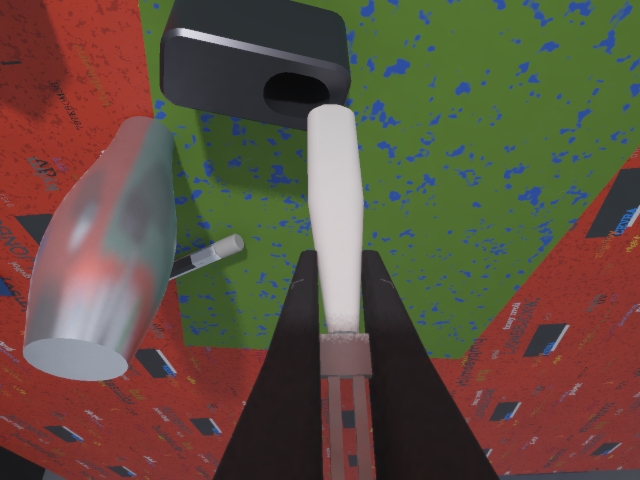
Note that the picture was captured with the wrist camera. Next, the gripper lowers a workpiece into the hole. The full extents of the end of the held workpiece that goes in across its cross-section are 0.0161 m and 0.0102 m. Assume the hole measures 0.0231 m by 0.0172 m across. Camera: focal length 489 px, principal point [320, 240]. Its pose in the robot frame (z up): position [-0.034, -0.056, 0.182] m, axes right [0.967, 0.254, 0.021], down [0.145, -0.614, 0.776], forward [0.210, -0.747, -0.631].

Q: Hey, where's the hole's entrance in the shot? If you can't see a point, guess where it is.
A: [296, 96]
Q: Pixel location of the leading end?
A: [330, 112]
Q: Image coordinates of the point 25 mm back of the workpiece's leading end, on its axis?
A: [333, 161]
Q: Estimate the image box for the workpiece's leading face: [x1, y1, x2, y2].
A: [316, 104, 344, 119]
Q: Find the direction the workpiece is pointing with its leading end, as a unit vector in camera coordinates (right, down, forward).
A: [-0.02, -0.78, 0.63]
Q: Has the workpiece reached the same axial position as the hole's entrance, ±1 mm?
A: No
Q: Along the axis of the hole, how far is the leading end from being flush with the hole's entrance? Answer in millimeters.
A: 5.0 mm
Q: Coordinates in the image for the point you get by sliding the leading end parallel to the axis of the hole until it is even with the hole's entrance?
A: [330, 103]
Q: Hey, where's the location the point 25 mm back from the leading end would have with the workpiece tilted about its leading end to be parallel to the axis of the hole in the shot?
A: [333, 161]
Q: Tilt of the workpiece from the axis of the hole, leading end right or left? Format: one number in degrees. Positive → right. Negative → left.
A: 0
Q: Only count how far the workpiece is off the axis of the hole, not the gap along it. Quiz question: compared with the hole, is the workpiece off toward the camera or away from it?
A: Away from it
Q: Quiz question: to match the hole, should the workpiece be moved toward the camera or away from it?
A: Toward it
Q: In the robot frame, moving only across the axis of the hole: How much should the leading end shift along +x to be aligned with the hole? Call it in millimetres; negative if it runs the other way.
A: -12.0
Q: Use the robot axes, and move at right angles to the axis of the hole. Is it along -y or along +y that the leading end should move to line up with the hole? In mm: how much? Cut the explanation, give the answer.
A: 0.1 mm -y
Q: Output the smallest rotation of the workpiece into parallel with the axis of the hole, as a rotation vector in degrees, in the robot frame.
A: [0, 0, 0]
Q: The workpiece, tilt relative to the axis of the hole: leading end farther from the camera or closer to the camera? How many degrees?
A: 0°
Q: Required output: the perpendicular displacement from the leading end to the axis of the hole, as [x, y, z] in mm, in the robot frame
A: [-12.0, -0.1, 0.0]
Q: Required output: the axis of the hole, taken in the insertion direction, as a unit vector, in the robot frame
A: [0.00, 0.00, -1.00]
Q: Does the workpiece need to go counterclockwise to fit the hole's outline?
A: No
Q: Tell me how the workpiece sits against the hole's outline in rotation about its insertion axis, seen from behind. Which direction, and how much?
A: Counterclockwise, 13 degrees
